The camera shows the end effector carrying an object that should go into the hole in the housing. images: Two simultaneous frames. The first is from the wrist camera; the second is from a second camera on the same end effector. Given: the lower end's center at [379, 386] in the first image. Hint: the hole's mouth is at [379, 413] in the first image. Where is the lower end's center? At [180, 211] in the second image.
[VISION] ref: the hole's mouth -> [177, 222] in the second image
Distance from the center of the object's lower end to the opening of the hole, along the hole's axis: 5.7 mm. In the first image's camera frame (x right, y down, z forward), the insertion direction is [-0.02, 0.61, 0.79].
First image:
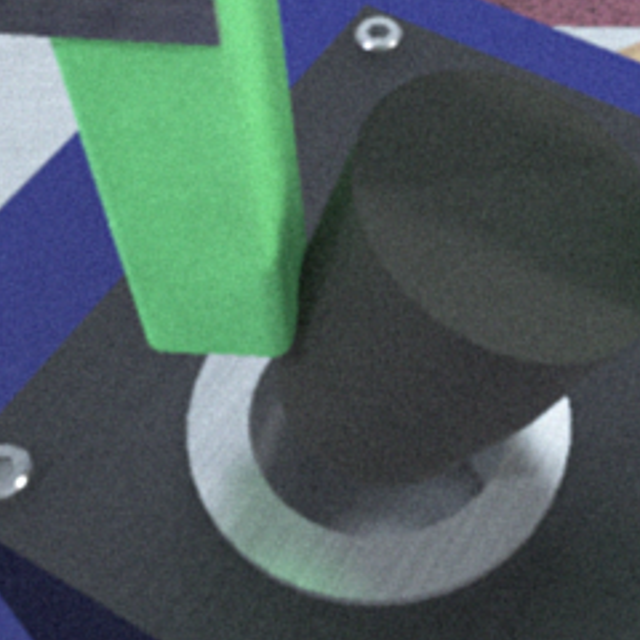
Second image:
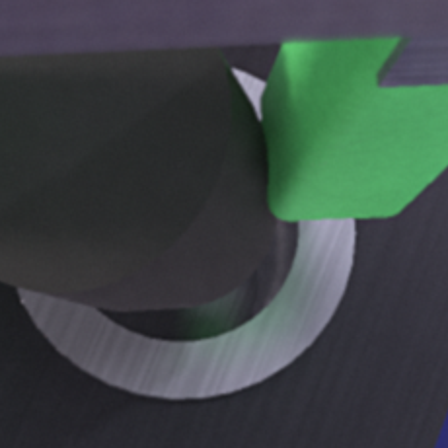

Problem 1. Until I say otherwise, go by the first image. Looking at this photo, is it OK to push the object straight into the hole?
Not yet. Swing the object's upper end 21 degrees left and 3 degrees farther from the camera, pivoting on its lower end. Then slide it straight in.
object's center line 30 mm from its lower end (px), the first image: [499, 230]
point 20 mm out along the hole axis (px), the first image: [374, 310]
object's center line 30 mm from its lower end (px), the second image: [82, 138]
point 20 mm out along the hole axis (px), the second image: [193, 175]
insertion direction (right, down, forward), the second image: [0.05, 0.24, 0.97]
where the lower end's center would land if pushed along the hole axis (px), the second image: [176, 223]
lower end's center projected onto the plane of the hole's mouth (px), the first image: [380, 413]

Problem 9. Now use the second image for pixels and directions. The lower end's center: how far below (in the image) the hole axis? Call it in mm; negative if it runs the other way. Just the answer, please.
0.0
